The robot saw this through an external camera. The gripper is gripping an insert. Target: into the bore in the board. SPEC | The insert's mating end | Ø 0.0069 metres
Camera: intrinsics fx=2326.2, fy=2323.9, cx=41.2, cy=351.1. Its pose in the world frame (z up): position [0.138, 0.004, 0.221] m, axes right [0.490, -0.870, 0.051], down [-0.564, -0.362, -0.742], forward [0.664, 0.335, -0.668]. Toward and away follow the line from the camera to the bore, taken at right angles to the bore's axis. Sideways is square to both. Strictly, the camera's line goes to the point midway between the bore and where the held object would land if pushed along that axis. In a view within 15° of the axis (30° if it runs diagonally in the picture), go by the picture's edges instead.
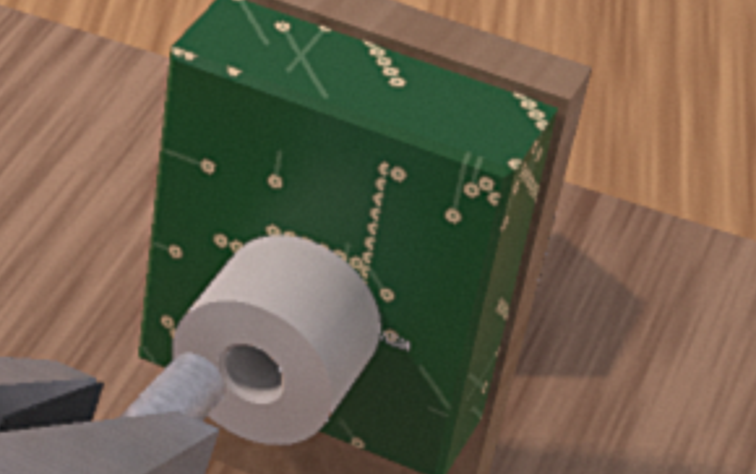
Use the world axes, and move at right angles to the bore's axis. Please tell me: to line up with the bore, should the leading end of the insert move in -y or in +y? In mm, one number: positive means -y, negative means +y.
3.8

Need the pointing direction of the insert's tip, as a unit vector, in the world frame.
[0.99, -0.10, 0.04]

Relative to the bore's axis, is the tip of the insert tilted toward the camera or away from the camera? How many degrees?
toward, 4.3 deg

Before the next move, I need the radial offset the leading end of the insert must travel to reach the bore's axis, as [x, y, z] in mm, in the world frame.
[0.0, -3.8, -2.1]

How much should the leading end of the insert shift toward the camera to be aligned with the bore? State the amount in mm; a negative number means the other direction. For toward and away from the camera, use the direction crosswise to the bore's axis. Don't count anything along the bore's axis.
-0.6

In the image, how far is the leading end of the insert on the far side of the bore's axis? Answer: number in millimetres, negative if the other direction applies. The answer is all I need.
-0.6

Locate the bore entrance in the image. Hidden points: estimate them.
(251, 373)

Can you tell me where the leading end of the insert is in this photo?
(199, 378)

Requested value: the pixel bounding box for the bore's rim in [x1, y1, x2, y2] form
[222, 348, 279, 399]

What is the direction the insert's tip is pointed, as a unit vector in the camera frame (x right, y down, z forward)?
[0.58, -0.56, 0.60]

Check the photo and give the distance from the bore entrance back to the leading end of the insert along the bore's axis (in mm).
6.1 mm

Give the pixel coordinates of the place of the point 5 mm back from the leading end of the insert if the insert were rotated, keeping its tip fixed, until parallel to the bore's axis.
(178, 404)

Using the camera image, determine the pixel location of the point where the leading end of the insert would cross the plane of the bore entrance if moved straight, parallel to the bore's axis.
(223, 347)

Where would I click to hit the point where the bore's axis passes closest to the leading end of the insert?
(227, 405)
